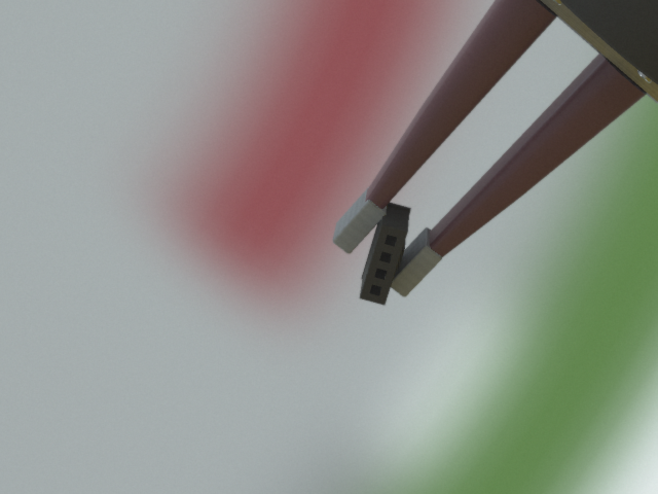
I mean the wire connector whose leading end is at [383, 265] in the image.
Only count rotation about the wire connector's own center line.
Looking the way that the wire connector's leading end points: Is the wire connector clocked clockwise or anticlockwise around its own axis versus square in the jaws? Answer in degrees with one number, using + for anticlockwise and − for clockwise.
-24
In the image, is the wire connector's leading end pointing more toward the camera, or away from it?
toward
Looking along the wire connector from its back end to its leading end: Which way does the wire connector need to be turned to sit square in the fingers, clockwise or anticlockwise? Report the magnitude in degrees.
24 degrees anticlockwise
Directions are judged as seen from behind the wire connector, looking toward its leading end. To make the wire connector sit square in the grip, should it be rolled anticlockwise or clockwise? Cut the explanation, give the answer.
anticlockwise
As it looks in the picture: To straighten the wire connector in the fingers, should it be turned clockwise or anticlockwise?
clockwise
